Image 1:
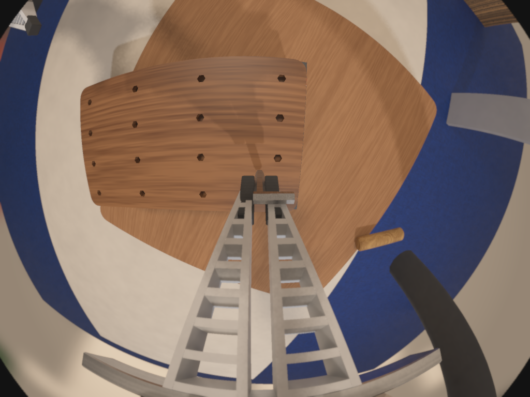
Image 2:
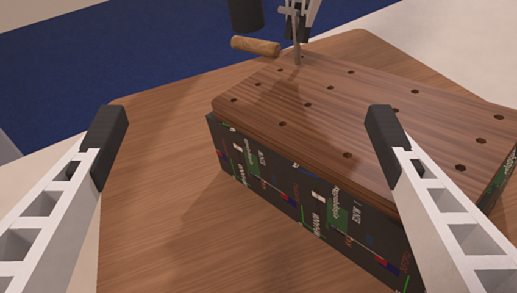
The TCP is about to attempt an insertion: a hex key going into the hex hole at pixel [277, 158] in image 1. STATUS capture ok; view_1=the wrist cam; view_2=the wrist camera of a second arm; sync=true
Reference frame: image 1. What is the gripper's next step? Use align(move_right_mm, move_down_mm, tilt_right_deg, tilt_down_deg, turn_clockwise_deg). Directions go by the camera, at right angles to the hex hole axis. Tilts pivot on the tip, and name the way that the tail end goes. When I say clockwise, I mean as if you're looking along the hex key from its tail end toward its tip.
align(12.1, -9.3, 1, 0, 2)
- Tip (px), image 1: (259, 173)
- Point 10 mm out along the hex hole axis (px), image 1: (279, 161)
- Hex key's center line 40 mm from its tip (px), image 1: (259, 195)
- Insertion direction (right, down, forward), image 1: [-0.04, -0.37, 0.93]
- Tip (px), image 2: (298, 64)
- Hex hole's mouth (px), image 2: (280, 70)
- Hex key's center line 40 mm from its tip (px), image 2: (295, 16)
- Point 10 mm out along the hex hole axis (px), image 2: (279, 59)
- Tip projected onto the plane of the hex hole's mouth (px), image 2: (298, 68)
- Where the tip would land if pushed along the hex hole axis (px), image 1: (259, 171)
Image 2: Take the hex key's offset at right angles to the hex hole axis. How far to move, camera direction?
1 mm away from the camera.
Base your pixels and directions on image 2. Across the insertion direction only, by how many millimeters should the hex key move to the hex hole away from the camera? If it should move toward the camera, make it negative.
+1 mm
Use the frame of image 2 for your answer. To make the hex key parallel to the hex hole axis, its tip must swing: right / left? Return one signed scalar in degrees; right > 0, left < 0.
+1
